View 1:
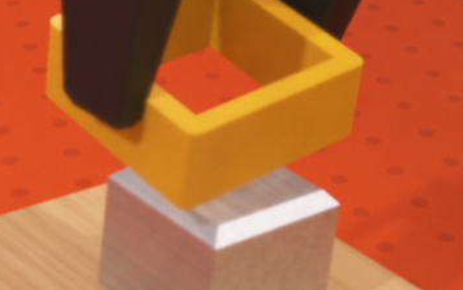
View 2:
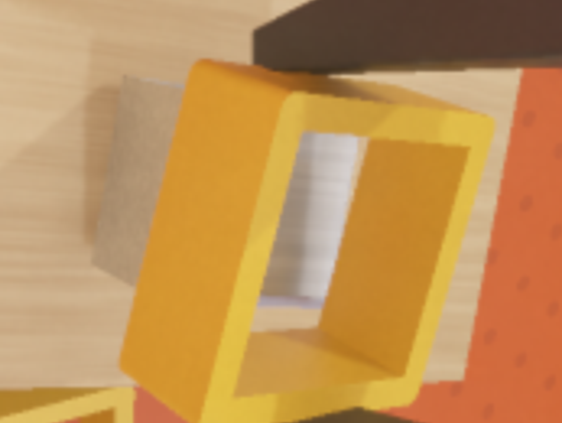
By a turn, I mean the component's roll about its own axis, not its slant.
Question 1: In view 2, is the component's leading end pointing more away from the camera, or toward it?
Away

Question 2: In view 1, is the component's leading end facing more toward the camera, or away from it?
Away

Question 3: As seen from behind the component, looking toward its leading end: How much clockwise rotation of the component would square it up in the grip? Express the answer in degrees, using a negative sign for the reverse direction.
-4
